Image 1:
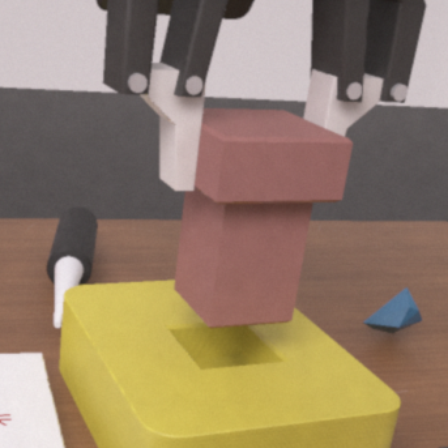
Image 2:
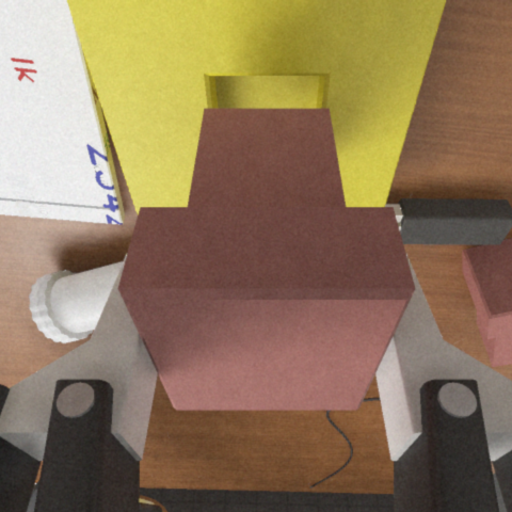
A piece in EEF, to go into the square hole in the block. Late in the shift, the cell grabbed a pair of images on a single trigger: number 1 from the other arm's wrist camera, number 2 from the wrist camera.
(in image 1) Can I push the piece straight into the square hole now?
Yes. It's lined up and straight, so slide it straight in.
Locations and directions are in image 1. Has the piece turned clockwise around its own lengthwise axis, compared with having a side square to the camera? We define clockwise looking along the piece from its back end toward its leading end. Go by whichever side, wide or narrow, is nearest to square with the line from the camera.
no
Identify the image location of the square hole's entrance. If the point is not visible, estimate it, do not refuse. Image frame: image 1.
(225, 342)
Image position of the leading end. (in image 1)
(230, 307)
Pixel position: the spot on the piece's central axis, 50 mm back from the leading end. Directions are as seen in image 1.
(254, 145)
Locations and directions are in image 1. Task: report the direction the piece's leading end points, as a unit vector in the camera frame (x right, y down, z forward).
[-0.09, 0.92, 0.38]
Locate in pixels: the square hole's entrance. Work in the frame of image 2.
(266, 133)
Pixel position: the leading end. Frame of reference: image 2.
(266, 161)
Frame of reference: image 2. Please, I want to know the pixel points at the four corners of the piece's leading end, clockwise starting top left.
(210, 111), (322, 111), (312, 202), (221, 202)
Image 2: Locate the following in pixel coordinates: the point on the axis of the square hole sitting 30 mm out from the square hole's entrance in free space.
(266, 210)
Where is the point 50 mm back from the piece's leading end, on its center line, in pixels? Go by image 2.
(266, 334)
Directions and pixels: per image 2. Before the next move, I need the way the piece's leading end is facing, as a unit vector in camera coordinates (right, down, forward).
[0.00, -0.82, 0.58]
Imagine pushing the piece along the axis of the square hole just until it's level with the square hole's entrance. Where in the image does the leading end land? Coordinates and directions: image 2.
(266, 134)
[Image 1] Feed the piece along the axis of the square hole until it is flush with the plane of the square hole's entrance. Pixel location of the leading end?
(225, 342)
